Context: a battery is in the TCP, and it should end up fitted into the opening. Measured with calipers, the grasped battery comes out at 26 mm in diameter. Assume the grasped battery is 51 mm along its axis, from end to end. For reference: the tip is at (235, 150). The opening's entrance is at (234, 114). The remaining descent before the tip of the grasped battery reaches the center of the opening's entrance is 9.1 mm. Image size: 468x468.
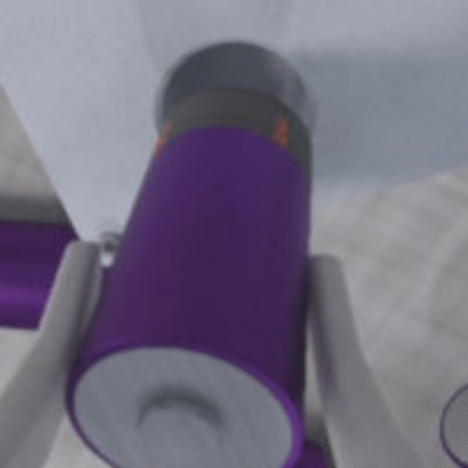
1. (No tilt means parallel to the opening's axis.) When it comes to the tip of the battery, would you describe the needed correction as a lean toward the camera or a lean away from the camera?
Away

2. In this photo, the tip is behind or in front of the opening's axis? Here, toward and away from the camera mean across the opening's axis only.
Behind

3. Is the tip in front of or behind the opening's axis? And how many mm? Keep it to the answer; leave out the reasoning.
2 mm behind

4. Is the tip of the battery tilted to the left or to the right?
The tip is tilted to the right.

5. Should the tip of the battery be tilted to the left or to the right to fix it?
The tip should be tilted to the left.

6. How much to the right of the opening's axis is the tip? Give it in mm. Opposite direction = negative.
0

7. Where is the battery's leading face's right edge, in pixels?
(313, 155)

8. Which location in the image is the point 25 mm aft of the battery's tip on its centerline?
(214, 256)

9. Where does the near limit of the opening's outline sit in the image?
(233, 44)

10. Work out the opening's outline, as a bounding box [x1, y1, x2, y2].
[160, 44, 309, 178]

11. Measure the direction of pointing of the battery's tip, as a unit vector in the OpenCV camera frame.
[0.16, -0.46, 0.87]

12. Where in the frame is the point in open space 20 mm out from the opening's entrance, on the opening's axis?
(236, 172)

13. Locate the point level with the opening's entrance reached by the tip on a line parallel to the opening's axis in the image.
(234, 126)
